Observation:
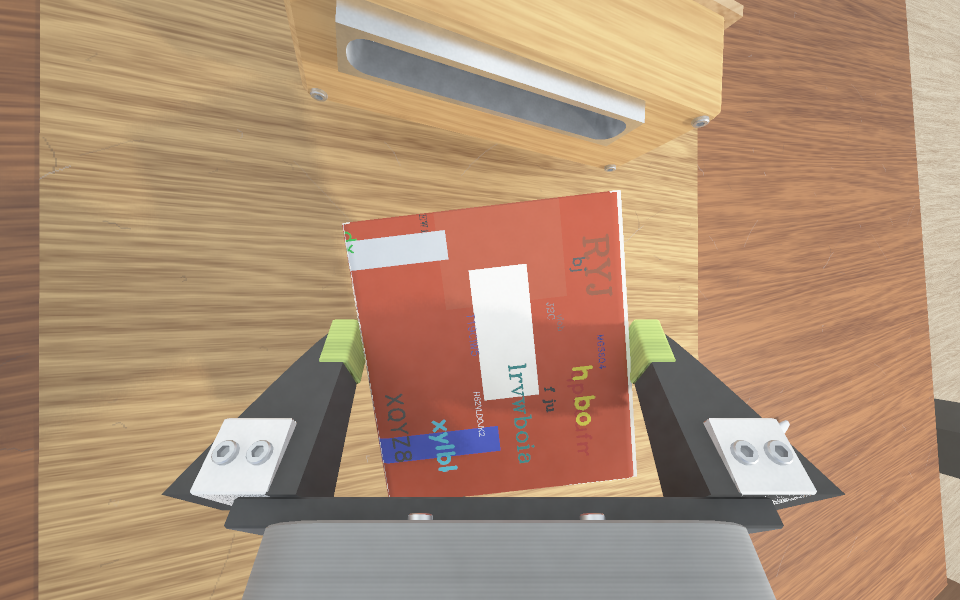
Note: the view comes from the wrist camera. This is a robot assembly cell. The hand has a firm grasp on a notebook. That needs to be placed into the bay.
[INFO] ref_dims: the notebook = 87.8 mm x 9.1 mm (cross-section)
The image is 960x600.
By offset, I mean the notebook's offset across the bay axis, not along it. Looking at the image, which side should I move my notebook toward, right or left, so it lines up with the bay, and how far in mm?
Right, 6.1 mm
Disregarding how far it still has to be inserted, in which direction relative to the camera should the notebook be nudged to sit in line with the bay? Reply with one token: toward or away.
toward
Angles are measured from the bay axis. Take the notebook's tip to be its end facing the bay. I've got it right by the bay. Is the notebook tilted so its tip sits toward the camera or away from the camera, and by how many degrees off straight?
Tip toward the camera, 9°
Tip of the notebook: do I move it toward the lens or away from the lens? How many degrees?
Away from the lens, 9°
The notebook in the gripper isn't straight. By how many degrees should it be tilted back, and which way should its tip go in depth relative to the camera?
9°, tip away from the camera
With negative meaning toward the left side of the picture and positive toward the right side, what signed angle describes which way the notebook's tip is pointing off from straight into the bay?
-10°
